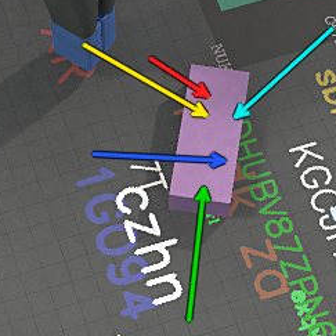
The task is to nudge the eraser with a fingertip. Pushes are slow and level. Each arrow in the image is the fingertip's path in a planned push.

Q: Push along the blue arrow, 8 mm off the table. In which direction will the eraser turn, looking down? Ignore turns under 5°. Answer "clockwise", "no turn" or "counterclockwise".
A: counterclockwise
